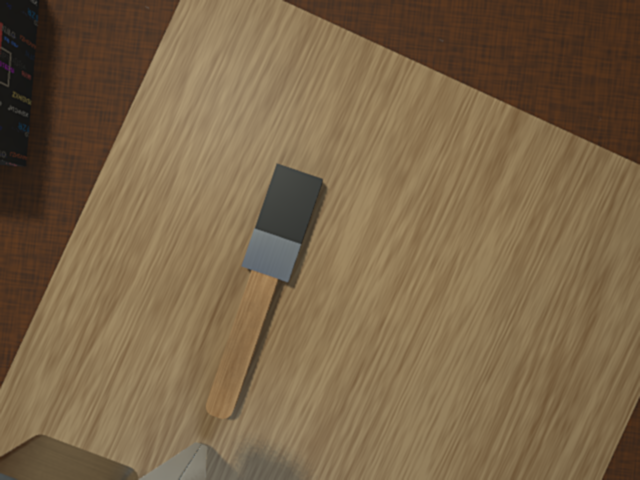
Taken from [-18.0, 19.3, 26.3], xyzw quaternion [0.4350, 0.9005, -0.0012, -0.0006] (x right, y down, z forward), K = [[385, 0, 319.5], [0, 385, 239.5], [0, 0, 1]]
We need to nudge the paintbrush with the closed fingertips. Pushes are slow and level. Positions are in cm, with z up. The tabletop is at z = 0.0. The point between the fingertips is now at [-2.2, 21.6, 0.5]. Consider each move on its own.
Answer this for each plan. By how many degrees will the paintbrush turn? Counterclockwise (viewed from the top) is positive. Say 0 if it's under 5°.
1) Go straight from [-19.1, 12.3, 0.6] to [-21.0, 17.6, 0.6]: -22
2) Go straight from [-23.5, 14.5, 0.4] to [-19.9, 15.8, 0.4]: 0
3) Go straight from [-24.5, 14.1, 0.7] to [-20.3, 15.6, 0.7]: 0
